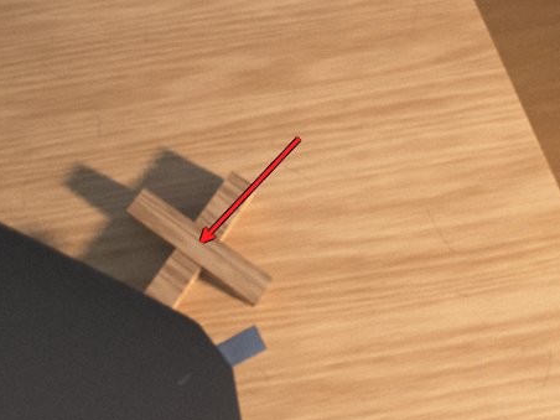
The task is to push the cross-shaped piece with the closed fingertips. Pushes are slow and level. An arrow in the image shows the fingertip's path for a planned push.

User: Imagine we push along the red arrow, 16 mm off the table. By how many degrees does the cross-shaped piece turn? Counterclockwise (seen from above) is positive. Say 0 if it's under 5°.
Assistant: 0
